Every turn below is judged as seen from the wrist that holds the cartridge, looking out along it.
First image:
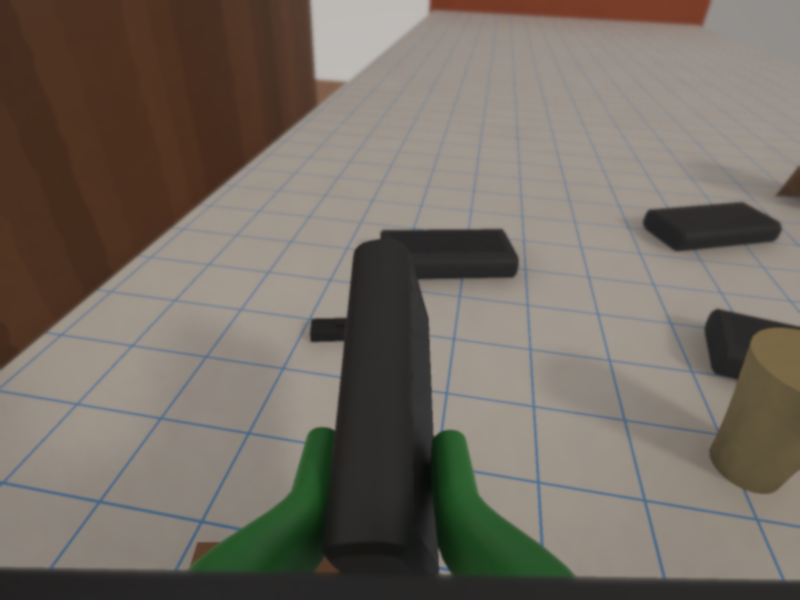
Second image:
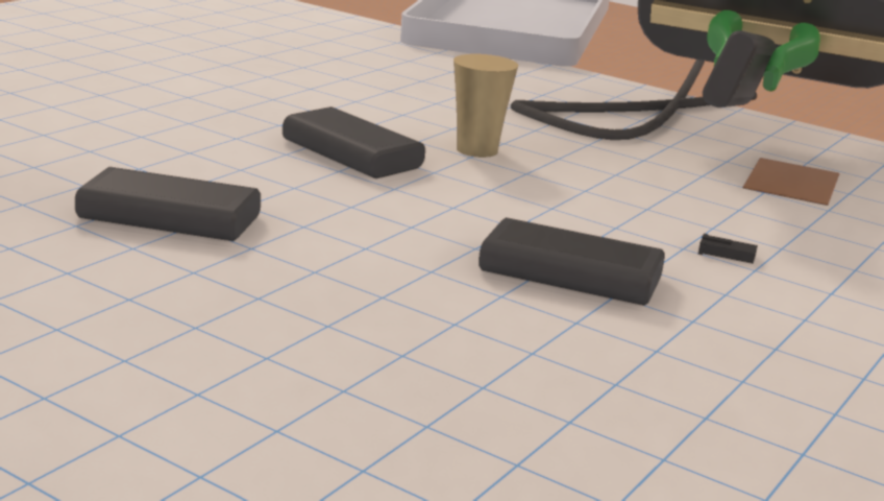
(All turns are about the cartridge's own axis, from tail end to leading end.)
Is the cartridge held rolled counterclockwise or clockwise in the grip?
counterclockwise
